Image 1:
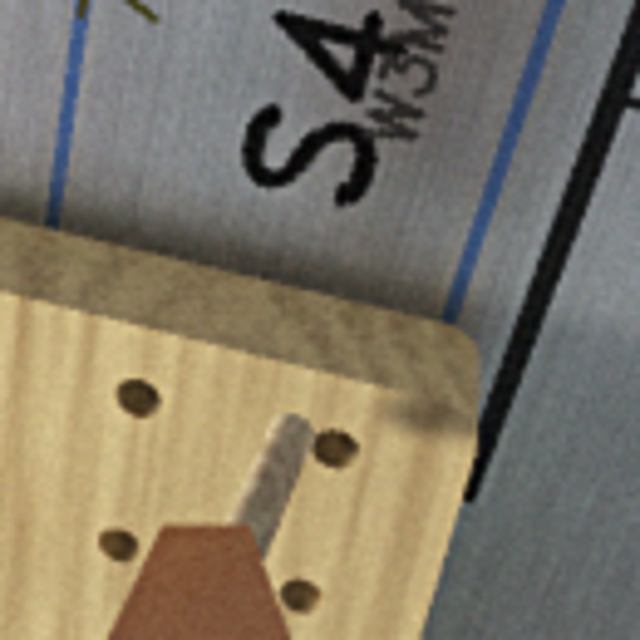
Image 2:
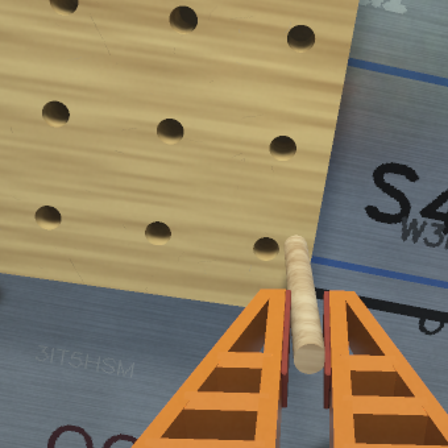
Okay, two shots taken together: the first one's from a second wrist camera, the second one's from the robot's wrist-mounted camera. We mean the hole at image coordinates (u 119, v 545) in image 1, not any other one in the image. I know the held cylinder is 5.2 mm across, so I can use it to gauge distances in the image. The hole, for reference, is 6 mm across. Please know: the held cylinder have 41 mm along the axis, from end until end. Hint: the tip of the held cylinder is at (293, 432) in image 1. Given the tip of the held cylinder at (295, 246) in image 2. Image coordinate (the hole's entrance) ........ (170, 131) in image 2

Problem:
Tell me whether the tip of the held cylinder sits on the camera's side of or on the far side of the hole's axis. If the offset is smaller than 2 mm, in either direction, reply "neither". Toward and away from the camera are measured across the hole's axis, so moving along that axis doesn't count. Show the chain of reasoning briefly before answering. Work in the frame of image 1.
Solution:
Image 1: tip at (293, 432), hole at (119, 545)
Image 2: tip at (295, 246), hole at (170, 131)
Let g be the gap along the axis, d the offset away from image 1's camera, and s the offset to the right in image 1
s ≈ 15.7 mm
In image 1 it looks -19.0 mm out along the axis: 0.73 g + 0.68 d - 0.04 s = -19.0
In image 2 it looks 36.3 mm across the axis (right is positive): -0.97 d + 0.25 s = 36.3
Solving: g = 5.9 mm, d = -33.4 mm
=> camera's side
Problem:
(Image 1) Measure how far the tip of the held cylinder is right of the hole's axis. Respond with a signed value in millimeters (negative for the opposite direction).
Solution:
15.7
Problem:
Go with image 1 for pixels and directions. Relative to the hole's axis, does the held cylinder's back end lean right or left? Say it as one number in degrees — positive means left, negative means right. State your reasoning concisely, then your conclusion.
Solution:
Tip at (293, 432)
10 mm back along its center line: (270, 484)
If it were straight, that would be at (278, 490)
The difference has a component of 9.5 px left
At about 9.38 px/mm, that's 9.5 / 9.38 = 1.0 mm
Its back end leans asin(1.0 / 10) = 6° that way, so its tip points right
=> 6
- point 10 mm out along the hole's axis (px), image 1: (96, 601)
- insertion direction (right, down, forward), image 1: [0.24, -0.41, 0.88]
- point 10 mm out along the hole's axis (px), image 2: (160, 147)
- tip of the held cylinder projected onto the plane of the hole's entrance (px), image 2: (295, 232)
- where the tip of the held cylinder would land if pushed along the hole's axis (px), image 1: (301, 399)
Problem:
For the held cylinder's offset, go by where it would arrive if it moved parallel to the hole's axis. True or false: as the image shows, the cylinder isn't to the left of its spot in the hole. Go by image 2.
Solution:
True
